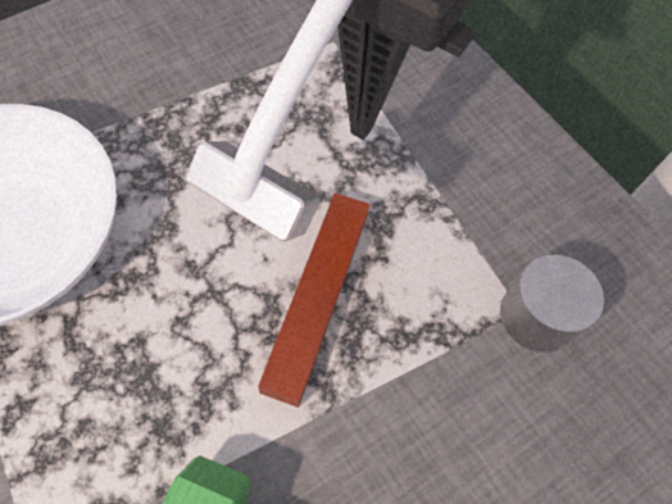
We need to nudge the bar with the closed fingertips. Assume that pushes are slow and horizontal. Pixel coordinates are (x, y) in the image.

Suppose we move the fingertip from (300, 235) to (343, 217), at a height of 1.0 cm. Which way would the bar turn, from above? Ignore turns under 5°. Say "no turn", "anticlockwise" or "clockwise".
clockwise
